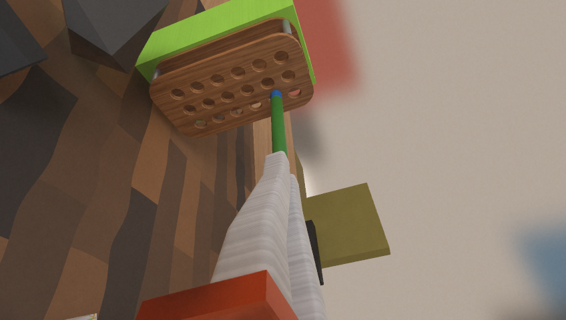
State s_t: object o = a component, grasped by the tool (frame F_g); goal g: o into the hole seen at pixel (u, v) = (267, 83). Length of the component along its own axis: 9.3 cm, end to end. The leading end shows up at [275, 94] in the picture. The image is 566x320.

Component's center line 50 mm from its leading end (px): [278, 136]
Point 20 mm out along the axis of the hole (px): [269, 102]
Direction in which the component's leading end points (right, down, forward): [-0.05, -0.64, 0.76]
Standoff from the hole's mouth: 0.2 cm
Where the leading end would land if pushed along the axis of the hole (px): [275, 92]
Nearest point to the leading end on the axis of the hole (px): [267, 85]
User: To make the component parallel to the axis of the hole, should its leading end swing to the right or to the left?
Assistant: Left
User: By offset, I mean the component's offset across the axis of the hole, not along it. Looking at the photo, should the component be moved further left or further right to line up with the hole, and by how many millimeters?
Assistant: Further left, 5 mm
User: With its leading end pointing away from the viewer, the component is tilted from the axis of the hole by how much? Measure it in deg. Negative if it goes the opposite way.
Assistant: 10.5
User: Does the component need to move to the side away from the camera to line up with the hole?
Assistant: No
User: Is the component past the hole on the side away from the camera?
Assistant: Yes
